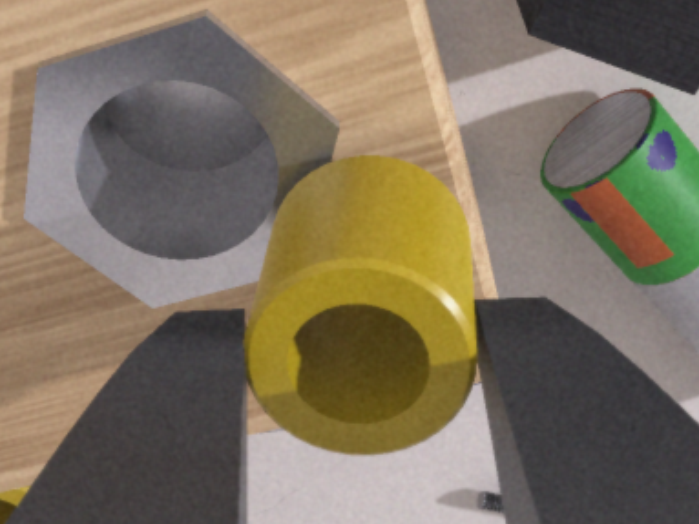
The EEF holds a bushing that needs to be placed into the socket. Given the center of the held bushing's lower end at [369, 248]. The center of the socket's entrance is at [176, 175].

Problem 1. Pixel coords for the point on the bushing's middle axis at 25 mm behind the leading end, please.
[359, 355]

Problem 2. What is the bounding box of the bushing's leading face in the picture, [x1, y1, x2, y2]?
[271, 156, 470, 333]

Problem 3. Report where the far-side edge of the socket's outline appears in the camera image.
[178, 259]

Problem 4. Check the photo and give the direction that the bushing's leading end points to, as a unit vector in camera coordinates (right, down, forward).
[0.12, -0.54, 0.83]

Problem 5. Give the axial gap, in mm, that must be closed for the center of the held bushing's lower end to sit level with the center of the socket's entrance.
3.3 mm

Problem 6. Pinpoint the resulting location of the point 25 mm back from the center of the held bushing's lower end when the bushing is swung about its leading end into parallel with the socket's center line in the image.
[380, 376]

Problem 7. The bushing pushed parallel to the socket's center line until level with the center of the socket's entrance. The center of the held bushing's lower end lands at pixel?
[368, 233]

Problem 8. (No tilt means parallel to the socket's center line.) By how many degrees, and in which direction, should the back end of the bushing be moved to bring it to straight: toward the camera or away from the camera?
6.0°, away from the camera

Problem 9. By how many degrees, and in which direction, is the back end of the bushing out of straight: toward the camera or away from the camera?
6.0°, toward the camera

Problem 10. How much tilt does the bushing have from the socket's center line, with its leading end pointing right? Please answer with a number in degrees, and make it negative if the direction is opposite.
5.6

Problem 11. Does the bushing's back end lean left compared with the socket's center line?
yes

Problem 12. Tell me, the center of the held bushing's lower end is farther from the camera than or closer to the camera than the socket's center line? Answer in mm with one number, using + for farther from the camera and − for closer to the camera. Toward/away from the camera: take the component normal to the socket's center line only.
7.5

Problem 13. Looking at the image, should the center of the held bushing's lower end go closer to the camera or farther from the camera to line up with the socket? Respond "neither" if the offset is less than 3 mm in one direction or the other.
closer
